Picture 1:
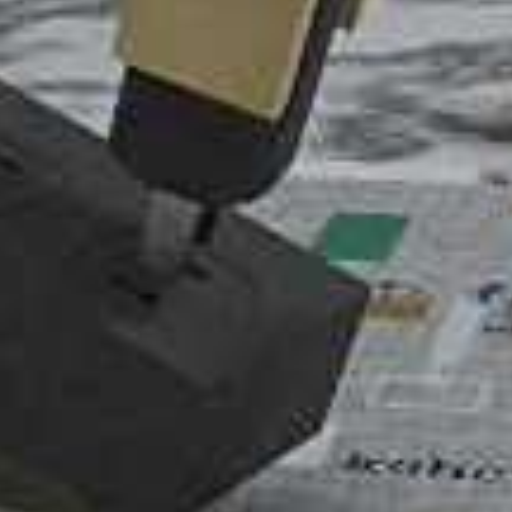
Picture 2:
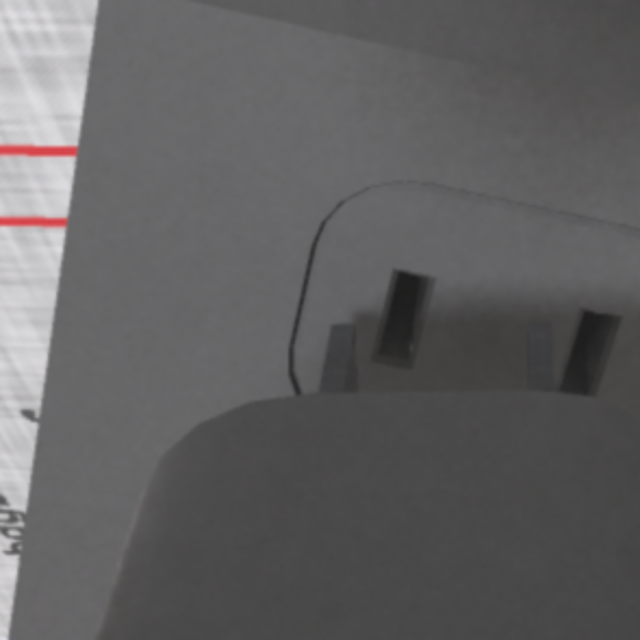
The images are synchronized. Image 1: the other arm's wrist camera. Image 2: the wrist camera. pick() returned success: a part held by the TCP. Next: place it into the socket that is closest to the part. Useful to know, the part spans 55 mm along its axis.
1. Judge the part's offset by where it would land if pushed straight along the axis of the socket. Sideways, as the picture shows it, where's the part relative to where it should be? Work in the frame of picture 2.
Too far left
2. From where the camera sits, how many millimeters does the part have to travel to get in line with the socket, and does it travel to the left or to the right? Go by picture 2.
3.3 mm, to the right
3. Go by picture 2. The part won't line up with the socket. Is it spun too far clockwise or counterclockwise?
It's spun 14° too far counterclockwise.
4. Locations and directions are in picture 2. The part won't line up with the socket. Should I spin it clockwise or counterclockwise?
Spin it 14° clockwise.
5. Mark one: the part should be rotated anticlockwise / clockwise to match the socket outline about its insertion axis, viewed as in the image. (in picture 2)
clockwise
